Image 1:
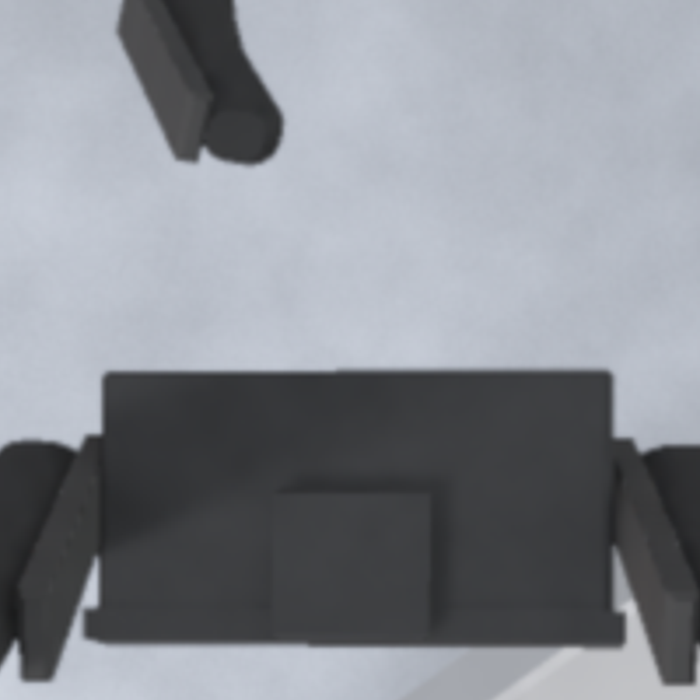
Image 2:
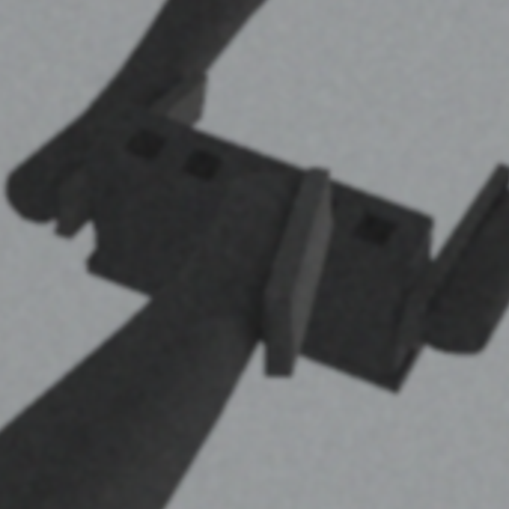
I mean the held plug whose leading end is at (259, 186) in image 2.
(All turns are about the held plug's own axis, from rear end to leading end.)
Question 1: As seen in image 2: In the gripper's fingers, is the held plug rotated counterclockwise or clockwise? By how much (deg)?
clockwise, 4 degrees
